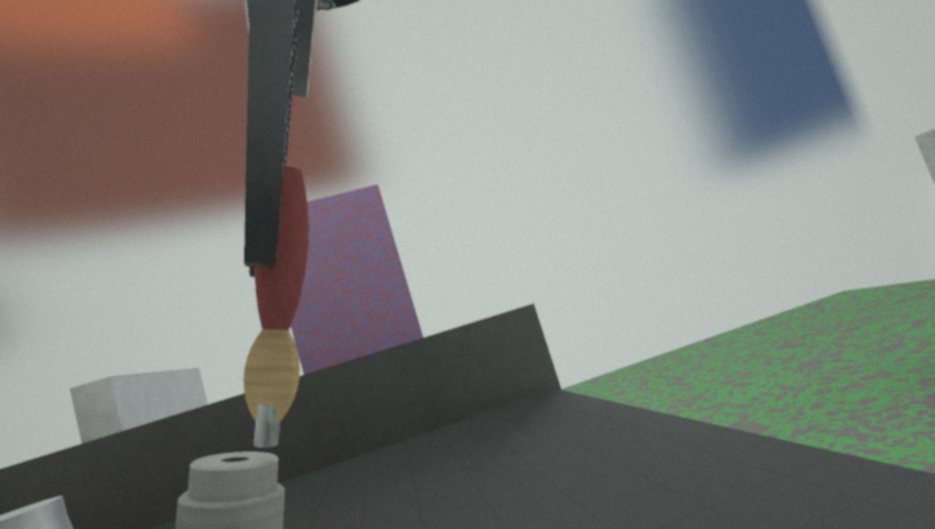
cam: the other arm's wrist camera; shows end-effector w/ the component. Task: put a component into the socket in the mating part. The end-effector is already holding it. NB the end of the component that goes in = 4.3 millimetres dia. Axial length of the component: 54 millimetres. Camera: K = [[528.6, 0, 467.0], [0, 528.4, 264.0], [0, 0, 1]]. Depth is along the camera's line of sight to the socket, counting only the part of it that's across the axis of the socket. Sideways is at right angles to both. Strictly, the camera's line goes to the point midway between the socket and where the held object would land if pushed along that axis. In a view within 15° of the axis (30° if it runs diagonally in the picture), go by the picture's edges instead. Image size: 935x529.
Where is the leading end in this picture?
[266, 445]
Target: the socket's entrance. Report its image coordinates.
[235, 459]
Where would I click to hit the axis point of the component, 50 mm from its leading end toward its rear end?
[287, 189]
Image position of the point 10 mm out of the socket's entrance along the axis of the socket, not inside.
[239, 405]
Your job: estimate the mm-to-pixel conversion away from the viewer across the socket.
1.0
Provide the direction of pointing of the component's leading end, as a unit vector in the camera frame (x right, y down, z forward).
[-0.04, 0.99, -0.13]
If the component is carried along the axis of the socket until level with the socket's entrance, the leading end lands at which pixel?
[265, 459]
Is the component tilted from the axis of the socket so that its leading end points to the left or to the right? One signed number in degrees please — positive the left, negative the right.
1
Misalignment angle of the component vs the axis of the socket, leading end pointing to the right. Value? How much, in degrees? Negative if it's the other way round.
-1
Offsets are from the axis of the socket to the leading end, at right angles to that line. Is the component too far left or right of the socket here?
right
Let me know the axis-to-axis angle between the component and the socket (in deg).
3°
